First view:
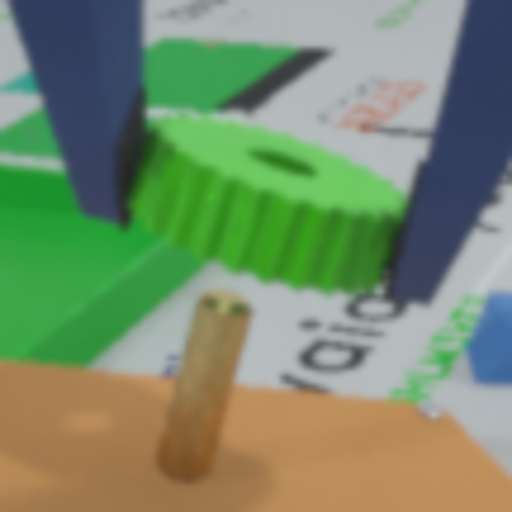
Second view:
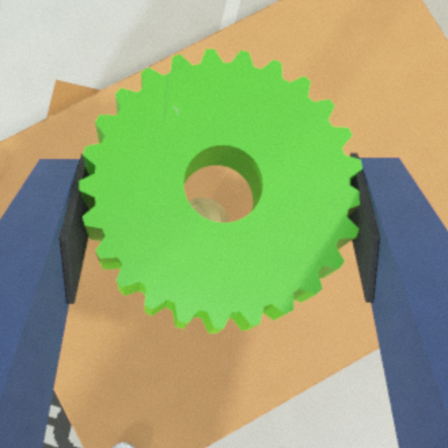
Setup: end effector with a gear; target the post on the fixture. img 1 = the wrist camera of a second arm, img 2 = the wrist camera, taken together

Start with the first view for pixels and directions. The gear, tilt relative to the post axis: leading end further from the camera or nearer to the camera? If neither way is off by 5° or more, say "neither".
neither

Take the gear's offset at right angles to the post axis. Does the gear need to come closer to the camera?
Yes.

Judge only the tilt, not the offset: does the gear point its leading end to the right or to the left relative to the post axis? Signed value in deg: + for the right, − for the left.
-3

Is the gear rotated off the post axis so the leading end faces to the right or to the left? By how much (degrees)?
Left, 3°
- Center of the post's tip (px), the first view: (227, 296)
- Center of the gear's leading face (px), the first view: (258, 239)
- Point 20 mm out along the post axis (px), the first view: (263, 162)
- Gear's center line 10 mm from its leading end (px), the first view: (279, 173)
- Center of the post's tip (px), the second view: (202, 222)
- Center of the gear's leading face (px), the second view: (216, 200)
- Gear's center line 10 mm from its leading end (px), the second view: (222, 186)
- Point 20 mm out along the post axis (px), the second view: (204, 196)
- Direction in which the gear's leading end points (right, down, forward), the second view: [-0.08, 0.23, 0.97]
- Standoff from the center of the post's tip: 8.8 mm
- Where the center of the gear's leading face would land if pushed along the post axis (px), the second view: (215, 212)
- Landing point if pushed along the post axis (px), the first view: (242, 297)

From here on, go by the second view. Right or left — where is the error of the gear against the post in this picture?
Right

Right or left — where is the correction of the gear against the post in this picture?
Left

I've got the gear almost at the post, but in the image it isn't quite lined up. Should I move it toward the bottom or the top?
bottom

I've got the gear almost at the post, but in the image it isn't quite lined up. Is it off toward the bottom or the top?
top
